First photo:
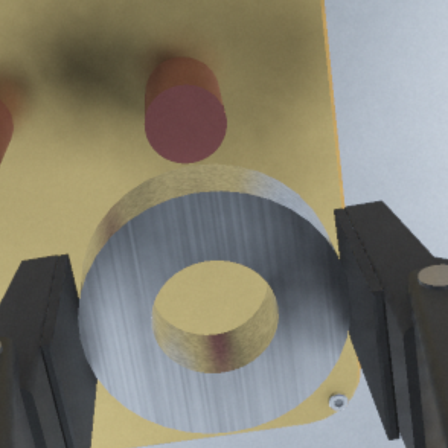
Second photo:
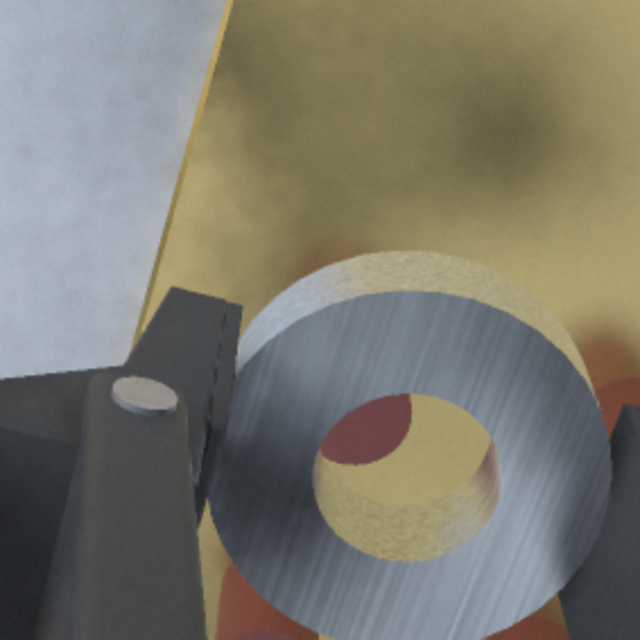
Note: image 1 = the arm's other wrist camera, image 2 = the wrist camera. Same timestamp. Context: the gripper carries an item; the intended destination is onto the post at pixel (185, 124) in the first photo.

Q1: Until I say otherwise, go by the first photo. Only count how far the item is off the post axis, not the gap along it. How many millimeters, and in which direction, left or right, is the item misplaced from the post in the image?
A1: 1 mm, right
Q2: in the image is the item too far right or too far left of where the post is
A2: too far right
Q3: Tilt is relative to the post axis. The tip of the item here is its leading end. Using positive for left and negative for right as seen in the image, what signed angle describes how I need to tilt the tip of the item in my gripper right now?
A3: -2°
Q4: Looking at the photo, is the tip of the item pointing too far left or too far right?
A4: It's pointing too far left.
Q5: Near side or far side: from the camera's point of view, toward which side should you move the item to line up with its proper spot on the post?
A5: Near side
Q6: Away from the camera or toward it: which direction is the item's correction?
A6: Toward the camera.
